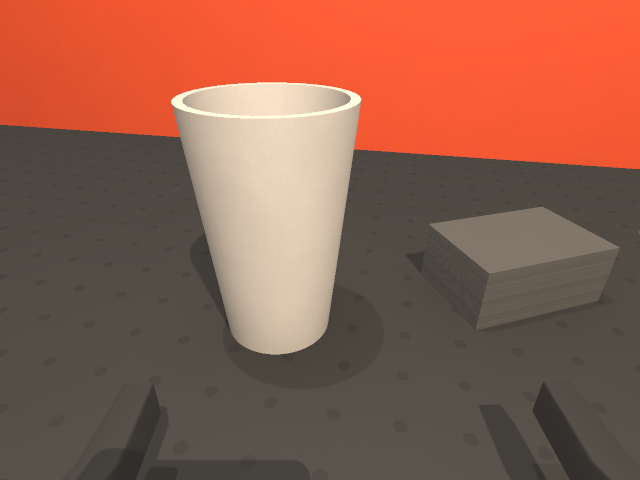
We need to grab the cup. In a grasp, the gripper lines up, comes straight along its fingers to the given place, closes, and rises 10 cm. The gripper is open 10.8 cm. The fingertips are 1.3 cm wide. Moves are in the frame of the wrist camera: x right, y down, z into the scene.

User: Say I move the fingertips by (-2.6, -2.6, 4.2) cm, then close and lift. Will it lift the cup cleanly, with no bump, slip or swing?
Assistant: No.

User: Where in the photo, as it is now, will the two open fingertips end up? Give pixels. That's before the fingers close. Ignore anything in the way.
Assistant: (131, 289) and (412, 289)

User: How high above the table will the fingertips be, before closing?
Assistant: 2.9 cm
